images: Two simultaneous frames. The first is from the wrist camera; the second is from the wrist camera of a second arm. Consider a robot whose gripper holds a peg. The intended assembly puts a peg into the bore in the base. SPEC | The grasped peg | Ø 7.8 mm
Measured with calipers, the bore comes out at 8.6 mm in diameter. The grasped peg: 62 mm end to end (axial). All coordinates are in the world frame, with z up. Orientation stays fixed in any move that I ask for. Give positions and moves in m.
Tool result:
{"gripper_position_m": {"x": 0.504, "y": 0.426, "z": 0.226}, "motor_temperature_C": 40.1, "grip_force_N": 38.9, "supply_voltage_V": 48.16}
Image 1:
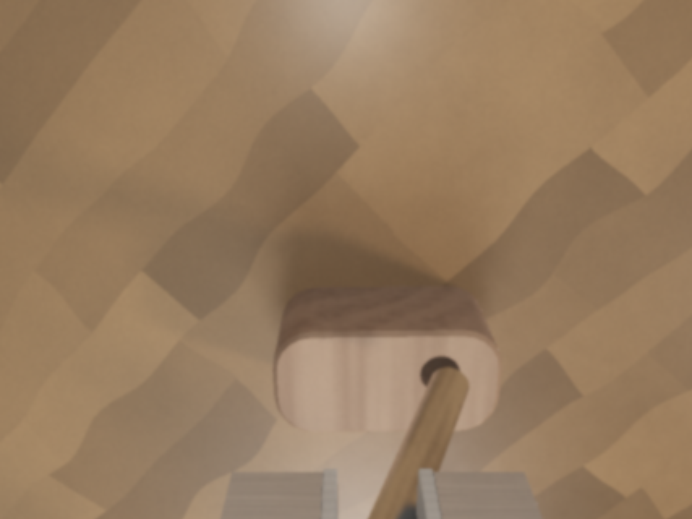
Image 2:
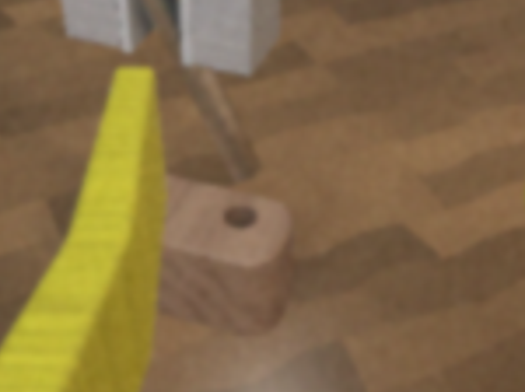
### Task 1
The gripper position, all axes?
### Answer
{"x": 0.504, "y": 0.426, "z": 0.226}

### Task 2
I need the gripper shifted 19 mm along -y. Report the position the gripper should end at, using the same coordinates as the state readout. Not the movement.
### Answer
{"x": 0.504, "y": 0.407, "z": 0.226}
